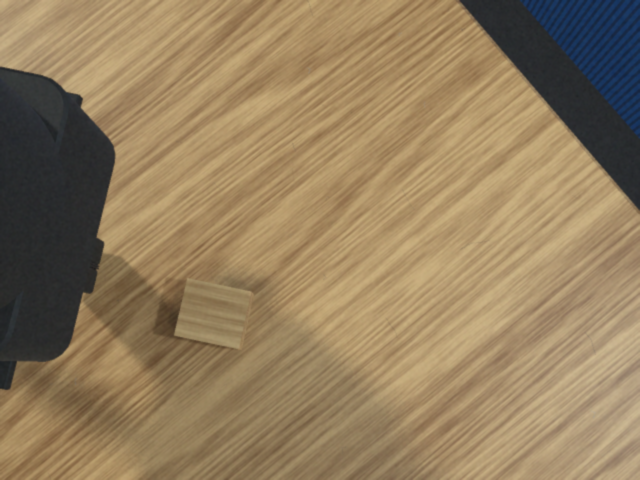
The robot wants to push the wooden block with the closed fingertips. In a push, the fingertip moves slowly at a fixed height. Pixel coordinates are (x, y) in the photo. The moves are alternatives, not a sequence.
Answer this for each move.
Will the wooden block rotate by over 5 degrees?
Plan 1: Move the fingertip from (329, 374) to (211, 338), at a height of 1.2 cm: Yes.
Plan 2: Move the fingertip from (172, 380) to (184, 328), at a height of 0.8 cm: Yes.
